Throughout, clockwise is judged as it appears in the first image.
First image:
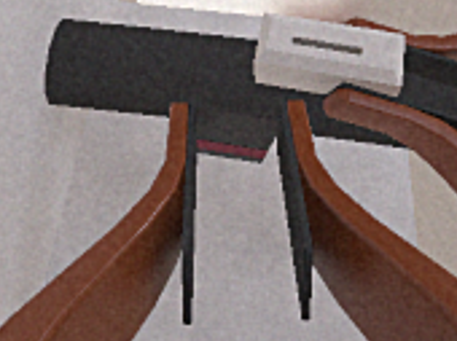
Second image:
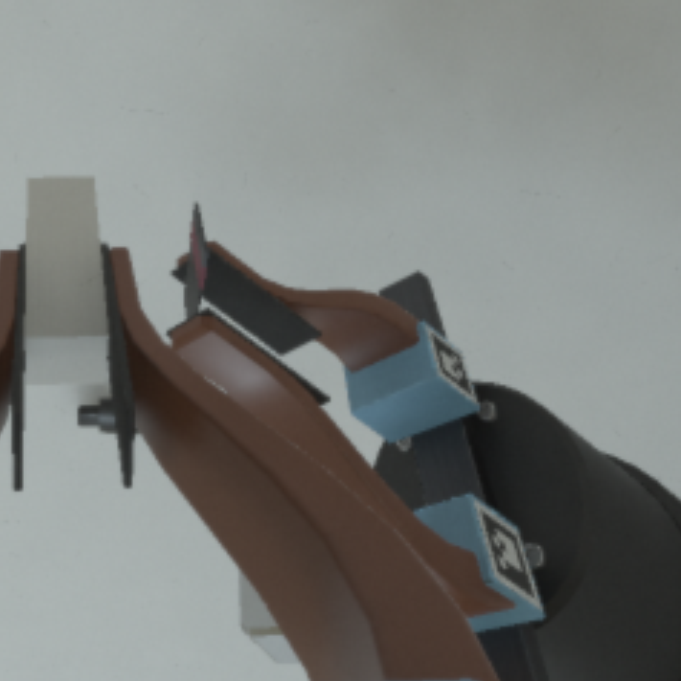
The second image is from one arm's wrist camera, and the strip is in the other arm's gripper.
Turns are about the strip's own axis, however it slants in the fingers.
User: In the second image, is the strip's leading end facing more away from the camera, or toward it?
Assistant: toward

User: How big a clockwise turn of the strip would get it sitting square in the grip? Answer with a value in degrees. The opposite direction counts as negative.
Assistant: -9

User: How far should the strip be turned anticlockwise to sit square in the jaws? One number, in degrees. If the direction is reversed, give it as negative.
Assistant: 9
